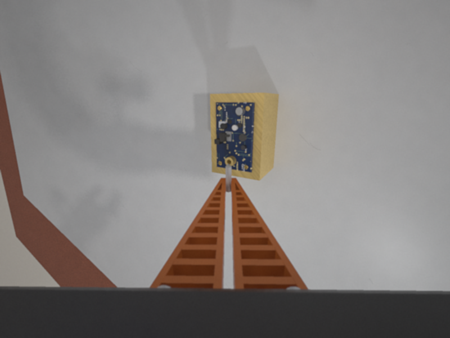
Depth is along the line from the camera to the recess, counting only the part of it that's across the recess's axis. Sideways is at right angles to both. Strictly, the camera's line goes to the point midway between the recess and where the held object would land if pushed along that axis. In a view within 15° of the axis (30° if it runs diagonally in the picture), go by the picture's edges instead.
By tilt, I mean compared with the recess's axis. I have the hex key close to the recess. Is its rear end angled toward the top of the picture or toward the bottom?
Bottom

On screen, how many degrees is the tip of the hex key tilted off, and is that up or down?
17°, up

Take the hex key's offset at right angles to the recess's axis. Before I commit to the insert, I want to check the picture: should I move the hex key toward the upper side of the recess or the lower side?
Move it toward the upper side in the picture.

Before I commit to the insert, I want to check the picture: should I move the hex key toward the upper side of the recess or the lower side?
Move it toward the upper side in the picture.

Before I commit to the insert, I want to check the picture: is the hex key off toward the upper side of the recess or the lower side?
It's off toward the lower side in the picture.

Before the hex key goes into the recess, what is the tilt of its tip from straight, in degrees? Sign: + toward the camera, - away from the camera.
-23°

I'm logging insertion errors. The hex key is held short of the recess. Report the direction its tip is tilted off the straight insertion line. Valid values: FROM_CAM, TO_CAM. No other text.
FROM_CAM

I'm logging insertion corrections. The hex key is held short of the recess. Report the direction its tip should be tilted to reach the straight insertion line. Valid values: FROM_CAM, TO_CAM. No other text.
TO_CAM
